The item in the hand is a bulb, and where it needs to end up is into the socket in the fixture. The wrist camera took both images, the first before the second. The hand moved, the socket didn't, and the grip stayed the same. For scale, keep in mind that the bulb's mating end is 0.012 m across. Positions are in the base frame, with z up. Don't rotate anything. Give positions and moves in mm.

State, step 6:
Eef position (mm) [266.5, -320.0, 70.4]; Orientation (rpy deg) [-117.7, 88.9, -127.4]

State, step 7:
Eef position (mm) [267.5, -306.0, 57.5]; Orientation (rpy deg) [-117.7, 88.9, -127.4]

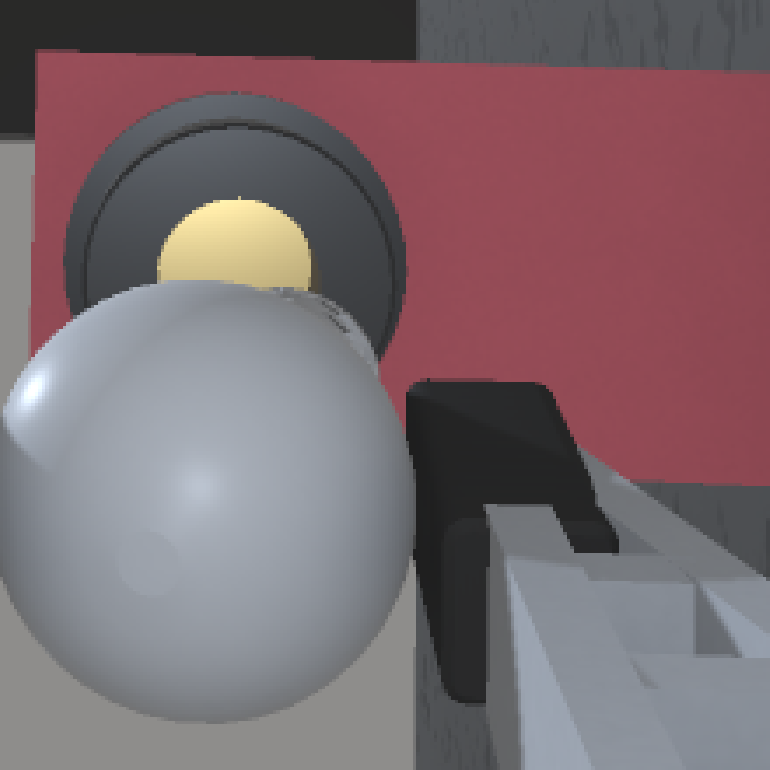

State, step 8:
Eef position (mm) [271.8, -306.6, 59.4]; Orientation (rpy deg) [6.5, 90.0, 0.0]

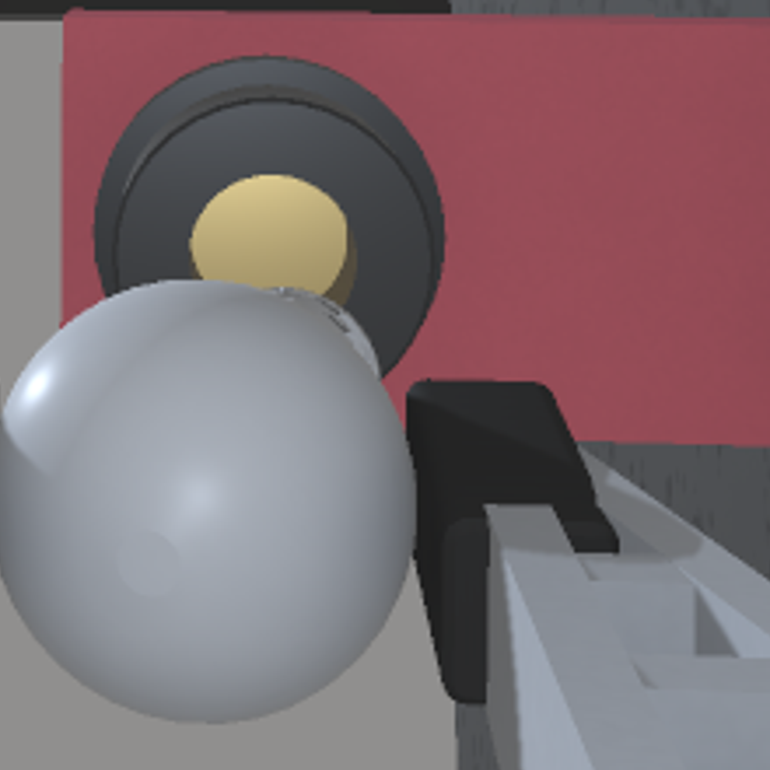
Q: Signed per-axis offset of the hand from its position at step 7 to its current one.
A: [4.3, -0.6, 1.9]
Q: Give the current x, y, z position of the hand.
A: [271.8, -306.6, 59.4]
